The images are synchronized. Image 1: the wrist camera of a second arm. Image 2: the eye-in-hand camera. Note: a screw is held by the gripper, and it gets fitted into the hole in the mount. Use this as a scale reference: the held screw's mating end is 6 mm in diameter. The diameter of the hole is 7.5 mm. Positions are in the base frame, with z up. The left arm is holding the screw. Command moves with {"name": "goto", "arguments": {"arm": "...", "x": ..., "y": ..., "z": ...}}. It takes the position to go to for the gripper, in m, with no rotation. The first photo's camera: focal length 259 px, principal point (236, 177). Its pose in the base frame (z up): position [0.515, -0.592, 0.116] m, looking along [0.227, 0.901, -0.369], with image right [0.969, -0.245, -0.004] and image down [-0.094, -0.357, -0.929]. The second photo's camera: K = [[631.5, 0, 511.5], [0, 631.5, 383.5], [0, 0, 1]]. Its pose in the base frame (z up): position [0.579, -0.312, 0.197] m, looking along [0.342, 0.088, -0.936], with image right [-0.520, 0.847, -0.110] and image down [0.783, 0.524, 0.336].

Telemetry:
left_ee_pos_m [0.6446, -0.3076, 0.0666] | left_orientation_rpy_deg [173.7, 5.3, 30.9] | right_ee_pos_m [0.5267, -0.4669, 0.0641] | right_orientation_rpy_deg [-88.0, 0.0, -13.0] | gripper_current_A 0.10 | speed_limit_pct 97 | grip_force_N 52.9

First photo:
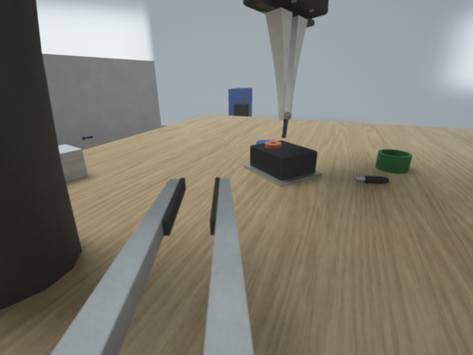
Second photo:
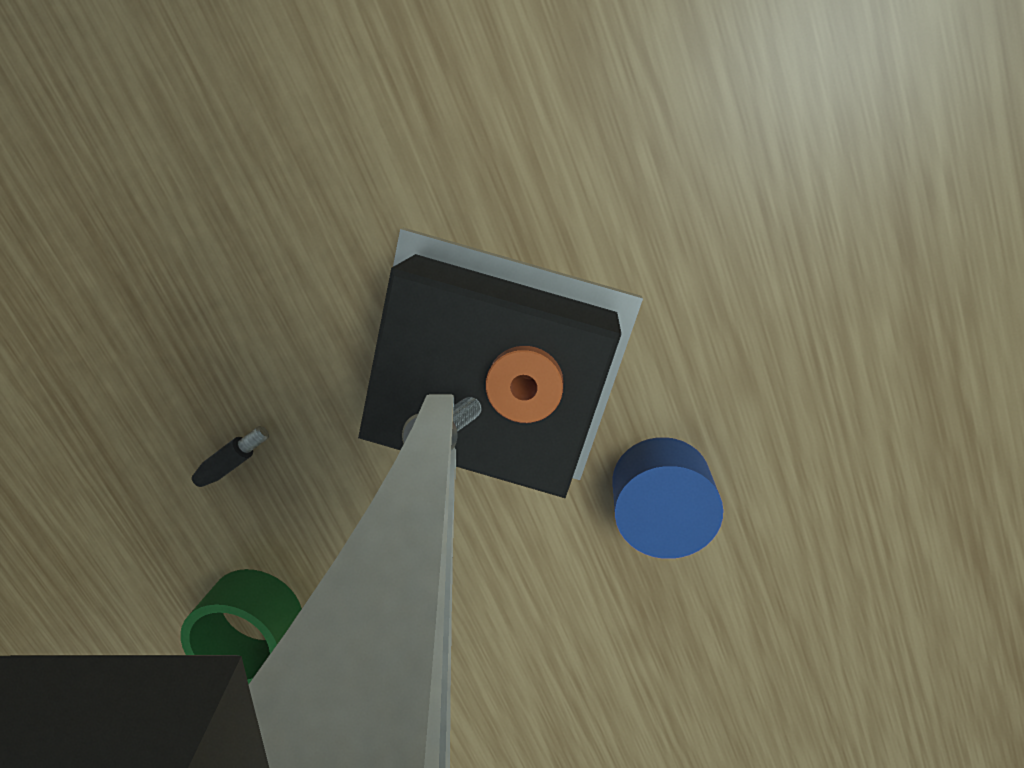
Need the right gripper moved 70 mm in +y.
{"name": "goto", "arguments": {"arm": "right", "x": 0.5267, "y": -0.3969, "z": 0.0641}}

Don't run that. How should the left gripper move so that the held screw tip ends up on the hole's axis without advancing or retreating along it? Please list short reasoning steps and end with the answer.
Now at [0.6446, -0.3076, 0.0666]
Move by [-0.0093, 0.0097, 0.0000]
x: 0.6446 - 0.0093 = 0.6353
y: -0.3076 + 0.0097 = -0.2979
z: 0.0666 + 0.0000 = 0.0666
Answer: {"name": "goto", "arguments": {"arm": "left", "x": 0.6353, "y": -0.2979, "z": 0.0666}}
